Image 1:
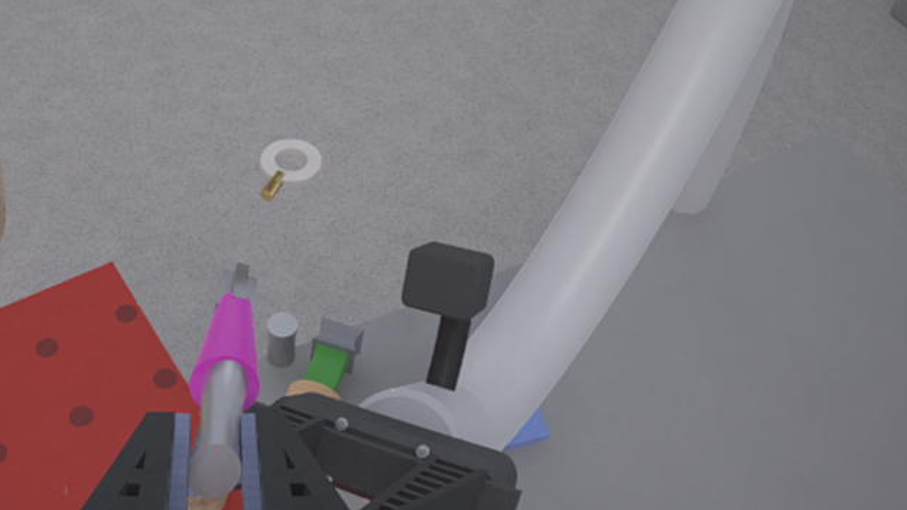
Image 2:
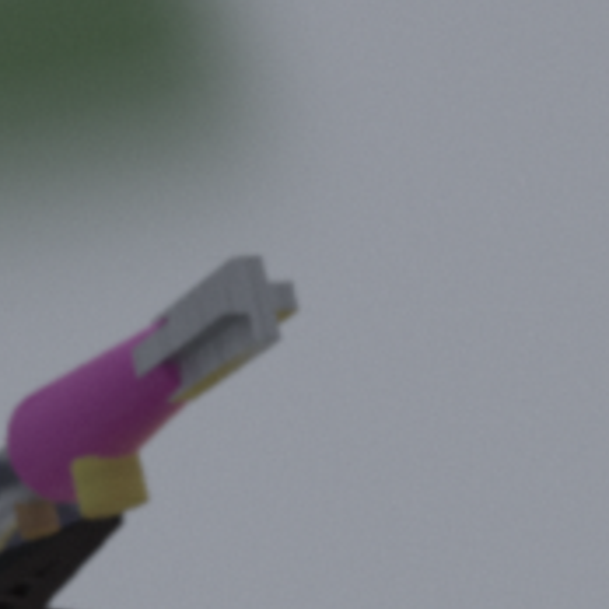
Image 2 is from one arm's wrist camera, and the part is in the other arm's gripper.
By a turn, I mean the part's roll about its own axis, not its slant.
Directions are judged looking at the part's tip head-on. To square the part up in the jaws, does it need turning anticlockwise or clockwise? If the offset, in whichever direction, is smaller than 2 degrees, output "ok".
clockwise
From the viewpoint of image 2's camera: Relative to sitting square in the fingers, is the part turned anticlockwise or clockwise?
anticlockwise
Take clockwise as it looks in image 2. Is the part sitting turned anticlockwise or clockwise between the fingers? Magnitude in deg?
16 degrees anticlockwise
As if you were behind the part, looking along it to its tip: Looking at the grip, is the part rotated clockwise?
yes
